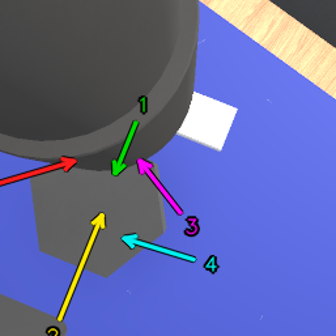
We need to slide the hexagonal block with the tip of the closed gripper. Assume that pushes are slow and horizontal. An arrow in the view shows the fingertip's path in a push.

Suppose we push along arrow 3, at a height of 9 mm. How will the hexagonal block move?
It slides, and turns counterclockwise by about 25° (seen from above).

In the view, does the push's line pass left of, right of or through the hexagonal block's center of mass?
Right of it

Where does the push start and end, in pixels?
From (180, 212) to (139, 161)
